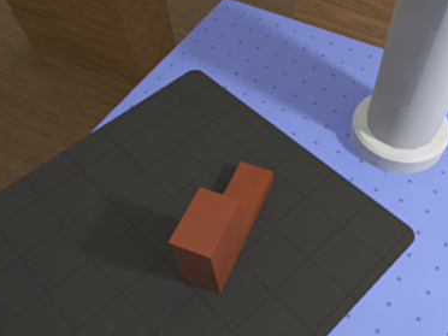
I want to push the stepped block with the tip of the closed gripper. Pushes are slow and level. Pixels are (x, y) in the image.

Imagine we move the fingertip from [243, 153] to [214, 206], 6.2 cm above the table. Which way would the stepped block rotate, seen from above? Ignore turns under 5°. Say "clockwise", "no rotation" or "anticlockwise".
no rotation
